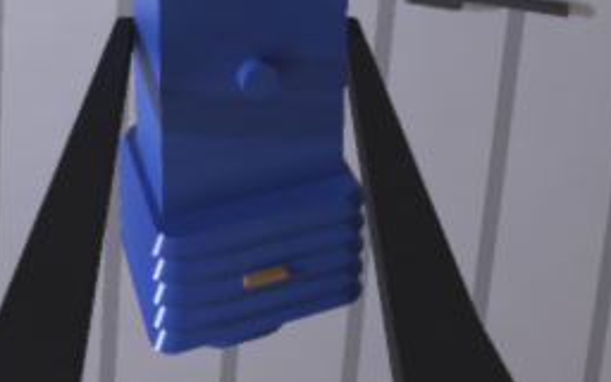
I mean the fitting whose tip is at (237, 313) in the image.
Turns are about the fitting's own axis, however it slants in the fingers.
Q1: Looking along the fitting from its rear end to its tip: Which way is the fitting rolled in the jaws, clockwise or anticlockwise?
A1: anticlockwise

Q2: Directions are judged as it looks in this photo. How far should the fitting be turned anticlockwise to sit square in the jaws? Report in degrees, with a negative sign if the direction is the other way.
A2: -18

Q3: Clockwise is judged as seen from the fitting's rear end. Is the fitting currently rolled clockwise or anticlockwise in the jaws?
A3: anticlockwise
